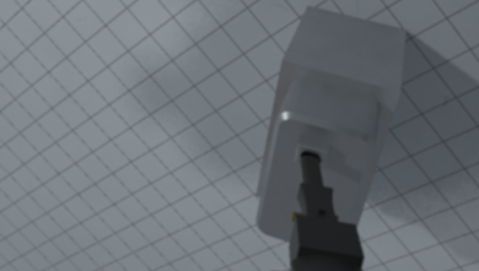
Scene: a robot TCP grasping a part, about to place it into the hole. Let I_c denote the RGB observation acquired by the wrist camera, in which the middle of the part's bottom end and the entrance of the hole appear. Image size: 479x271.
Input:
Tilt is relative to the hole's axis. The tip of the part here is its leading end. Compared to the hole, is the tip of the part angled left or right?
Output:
Left.

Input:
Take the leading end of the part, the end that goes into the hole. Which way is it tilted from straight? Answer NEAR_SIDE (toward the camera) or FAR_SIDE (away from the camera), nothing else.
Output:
FAR_SIDE
